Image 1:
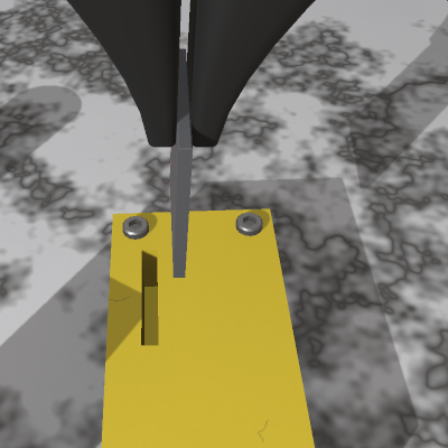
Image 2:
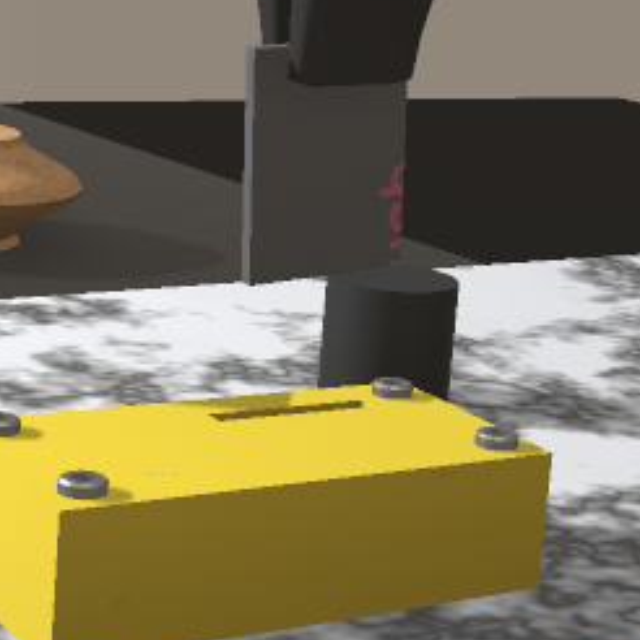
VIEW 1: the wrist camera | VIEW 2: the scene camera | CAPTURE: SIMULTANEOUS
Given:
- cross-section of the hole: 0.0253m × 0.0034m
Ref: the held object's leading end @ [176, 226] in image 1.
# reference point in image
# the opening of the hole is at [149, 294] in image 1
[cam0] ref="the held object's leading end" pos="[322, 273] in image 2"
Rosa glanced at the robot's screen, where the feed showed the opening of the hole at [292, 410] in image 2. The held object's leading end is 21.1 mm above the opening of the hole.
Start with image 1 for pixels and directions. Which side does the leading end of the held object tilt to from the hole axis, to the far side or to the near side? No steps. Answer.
Far side
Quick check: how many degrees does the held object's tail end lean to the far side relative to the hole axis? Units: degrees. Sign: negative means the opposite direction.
-5
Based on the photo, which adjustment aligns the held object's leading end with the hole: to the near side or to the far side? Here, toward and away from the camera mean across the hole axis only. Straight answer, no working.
Far side
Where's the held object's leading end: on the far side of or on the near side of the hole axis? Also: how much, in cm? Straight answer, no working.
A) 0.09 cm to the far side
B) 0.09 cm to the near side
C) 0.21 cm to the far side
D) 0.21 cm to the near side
B
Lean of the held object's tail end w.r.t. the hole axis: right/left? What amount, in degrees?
Right, 2 degrees
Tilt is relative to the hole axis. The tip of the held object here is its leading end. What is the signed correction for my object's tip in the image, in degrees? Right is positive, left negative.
2°
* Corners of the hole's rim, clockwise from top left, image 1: [141, 250], [157, 249], [158, 345], [141, 345]
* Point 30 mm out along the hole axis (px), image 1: [143, 189]
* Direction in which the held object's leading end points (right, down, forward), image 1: [0.01, 0.68, 0.73]
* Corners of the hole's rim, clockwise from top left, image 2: [207, 414], [361, 400], [374, 406], [219, 421]
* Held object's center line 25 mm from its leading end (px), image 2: [328, 93]
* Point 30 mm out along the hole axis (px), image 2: [309, 201]
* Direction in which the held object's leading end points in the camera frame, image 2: [-0.04, 0.96, 0.26]
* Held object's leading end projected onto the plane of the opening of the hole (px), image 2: [309, 422]
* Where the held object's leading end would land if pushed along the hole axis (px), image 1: [178, 296]
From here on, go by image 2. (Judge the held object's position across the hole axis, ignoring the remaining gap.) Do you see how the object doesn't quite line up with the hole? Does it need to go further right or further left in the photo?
It needs to go further left.
